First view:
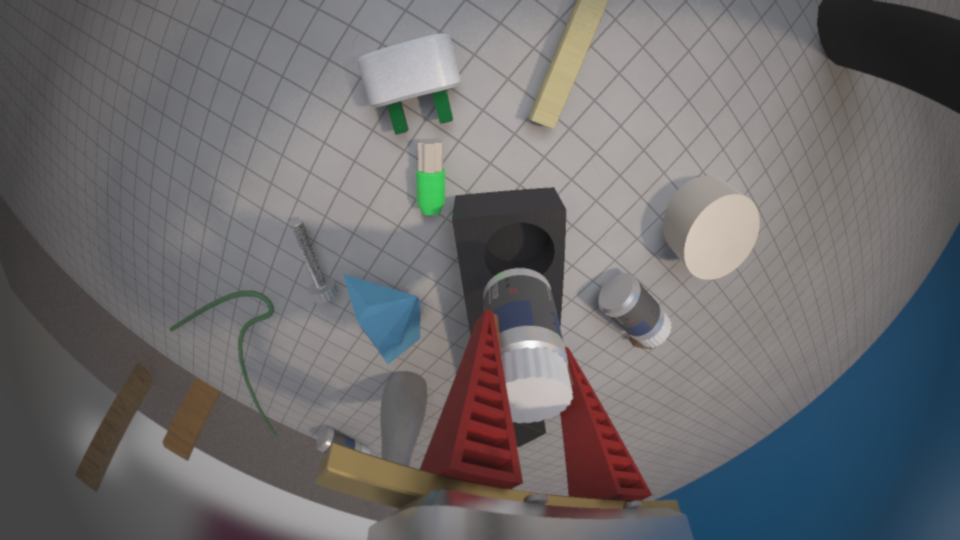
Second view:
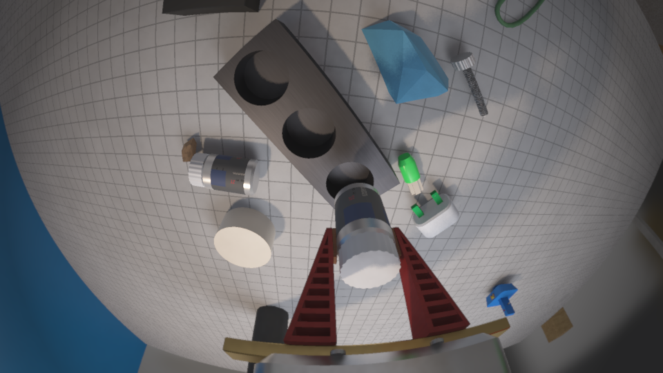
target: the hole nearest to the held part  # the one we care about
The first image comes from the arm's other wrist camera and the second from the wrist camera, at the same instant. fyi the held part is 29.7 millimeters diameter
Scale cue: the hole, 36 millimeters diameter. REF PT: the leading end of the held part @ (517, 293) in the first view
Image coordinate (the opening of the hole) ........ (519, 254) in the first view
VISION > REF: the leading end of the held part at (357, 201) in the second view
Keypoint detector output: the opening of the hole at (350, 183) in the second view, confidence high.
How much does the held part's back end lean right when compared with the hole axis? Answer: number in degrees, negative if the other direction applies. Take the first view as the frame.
-1.0
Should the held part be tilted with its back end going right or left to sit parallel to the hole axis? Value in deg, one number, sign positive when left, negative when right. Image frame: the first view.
-1.0
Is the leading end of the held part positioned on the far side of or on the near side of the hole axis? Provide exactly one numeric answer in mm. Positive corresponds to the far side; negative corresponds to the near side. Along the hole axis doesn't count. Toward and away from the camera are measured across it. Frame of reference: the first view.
2
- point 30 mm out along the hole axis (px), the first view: (527, 291)
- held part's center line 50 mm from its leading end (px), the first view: (528, 387)
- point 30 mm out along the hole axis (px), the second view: (354, 208)
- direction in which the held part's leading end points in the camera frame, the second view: [-0.02, -0.52, 0.85]
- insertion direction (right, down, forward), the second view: [-0.02, -0.54, 0.84]
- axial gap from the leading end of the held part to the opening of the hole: 28 mm
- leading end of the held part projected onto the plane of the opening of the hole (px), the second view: (353, 178)
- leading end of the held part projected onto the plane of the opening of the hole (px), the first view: (511, 258)
